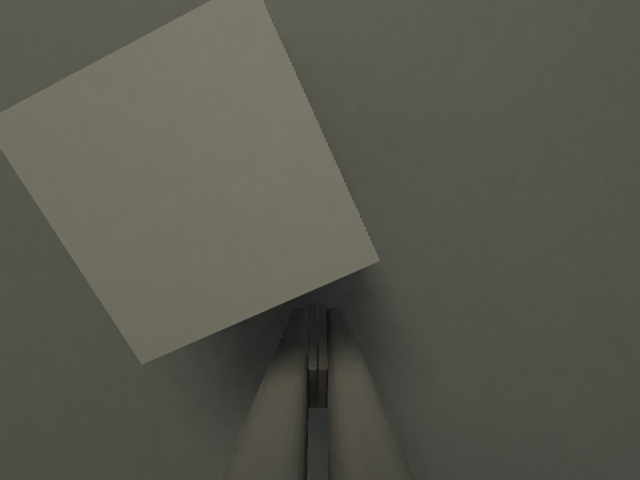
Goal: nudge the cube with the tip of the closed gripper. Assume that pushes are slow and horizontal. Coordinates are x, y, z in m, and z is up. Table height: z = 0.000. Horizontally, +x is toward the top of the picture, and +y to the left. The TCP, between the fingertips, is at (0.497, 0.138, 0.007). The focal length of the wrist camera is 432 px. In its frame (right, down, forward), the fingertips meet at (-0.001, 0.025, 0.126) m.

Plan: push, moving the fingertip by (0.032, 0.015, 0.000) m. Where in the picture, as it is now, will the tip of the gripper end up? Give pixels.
(263, 221)

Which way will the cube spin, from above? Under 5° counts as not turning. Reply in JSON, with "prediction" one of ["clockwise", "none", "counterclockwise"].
{"prediction": "none"}
